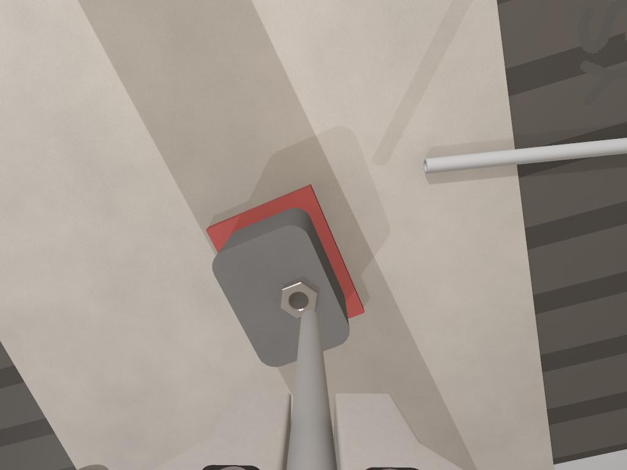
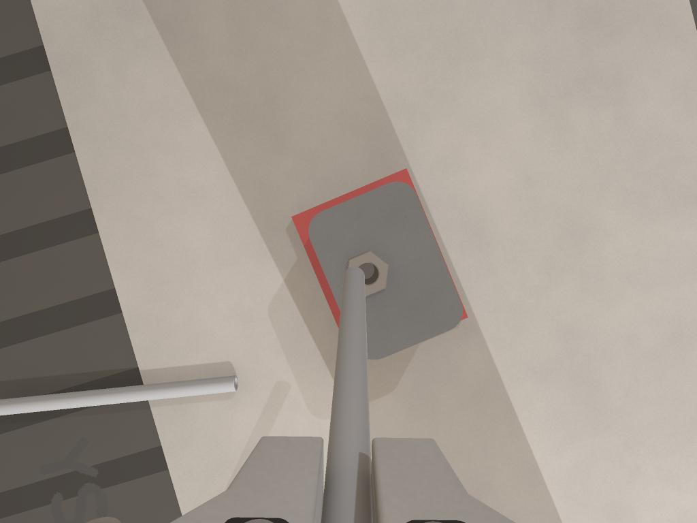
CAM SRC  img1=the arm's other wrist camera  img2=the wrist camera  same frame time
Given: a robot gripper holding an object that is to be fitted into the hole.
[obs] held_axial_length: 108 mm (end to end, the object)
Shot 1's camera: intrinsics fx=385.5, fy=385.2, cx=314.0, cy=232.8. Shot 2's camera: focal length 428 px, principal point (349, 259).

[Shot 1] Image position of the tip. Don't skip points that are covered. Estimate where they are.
(310, 319)

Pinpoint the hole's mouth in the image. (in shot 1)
(298, 301)

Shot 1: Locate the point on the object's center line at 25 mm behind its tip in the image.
(310, 336)

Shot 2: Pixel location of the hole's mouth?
(367, 273)

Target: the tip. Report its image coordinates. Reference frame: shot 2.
(354, 276)

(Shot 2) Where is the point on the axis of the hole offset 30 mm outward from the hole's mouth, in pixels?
(371, 280)

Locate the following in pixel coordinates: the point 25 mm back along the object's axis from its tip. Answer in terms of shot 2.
(353, 309)

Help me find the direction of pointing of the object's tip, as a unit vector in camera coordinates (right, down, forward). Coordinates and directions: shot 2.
[0.02, -0.33, 0.94]

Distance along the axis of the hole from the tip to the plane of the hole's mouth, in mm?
14.9 mm

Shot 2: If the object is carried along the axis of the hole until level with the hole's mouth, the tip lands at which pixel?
(353, 273)

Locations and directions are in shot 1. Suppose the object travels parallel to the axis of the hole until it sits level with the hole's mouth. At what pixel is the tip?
(310, 301)

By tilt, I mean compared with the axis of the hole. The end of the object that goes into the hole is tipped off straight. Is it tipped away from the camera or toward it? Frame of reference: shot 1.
away

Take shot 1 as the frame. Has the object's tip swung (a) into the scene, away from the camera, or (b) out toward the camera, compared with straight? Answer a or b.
a

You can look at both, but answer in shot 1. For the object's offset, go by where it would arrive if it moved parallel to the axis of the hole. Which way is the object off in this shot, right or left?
It's off to the right.

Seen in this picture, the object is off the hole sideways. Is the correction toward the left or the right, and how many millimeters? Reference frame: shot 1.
Toward the left, 5.1 mm
